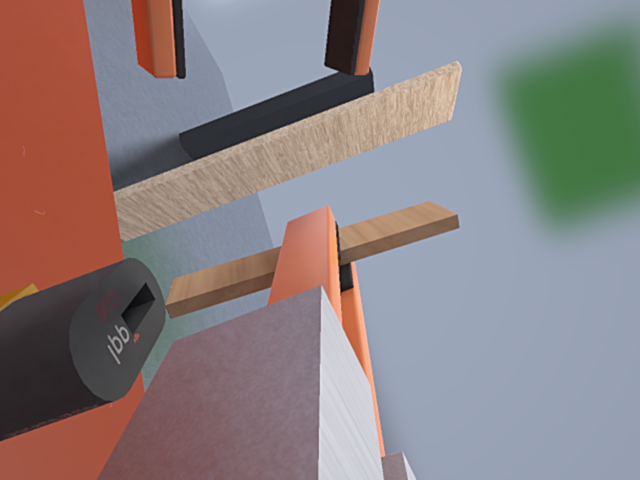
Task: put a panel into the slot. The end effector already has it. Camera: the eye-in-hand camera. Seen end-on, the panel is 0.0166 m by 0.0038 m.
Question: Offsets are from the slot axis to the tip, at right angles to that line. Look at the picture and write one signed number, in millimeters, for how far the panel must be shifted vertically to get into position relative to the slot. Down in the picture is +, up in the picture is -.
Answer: -0.6 mm
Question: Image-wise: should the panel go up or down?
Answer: Up
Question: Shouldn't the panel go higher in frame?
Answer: Yes
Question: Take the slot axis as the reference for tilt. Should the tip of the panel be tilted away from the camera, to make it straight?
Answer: Yes
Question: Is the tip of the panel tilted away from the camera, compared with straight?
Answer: No
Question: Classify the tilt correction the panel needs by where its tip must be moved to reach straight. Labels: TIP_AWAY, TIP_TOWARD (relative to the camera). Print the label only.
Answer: TIP_AWAY
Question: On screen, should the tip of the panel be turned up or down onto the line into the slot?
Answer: down
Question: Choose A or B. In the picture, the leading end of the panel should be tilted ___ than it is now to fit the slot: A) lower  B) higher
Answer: A
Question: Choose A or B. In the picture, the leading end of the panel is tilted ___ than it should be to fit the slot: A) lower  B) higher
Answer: B
